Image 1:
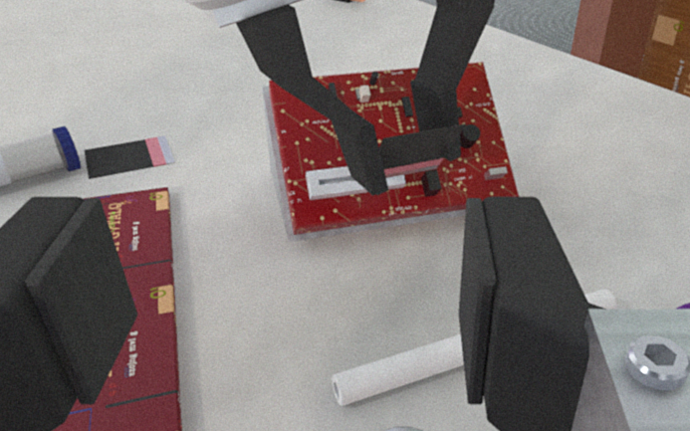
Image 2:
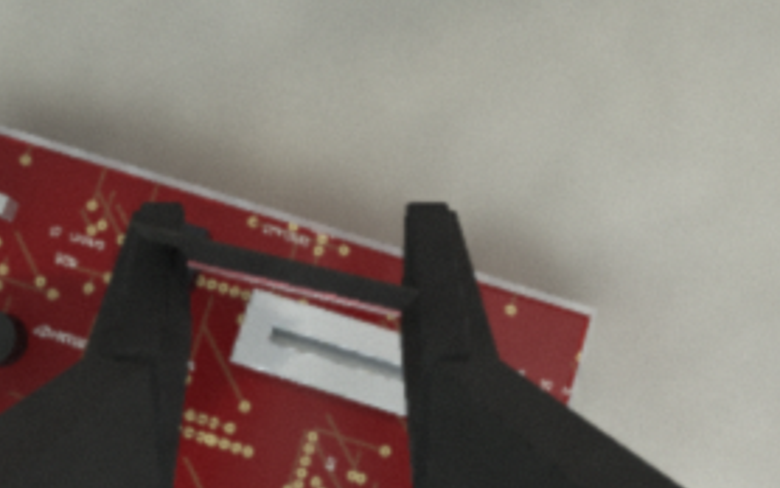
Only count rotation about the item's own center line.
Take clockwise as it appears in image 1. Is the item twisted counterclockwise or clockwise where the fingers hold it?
Clockwise
